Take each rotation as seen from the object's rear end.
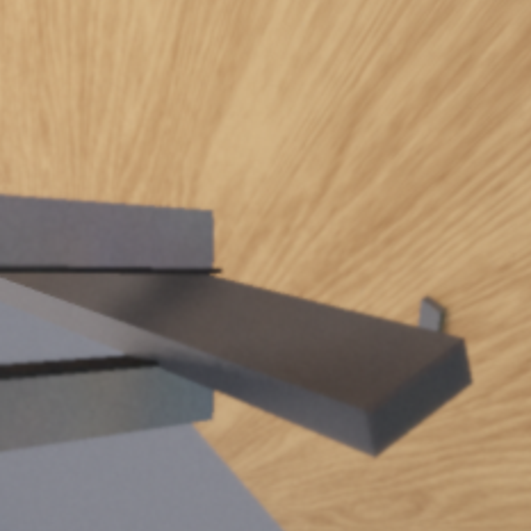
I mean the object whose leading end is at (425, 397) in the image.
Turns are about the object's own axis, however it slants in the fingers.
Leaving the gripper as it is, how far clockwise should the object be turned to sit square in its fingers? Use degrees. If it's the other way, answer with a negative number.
-25.5
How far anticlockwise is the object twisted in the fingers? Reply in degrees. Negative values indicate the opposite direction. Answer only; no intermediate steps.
-25.5
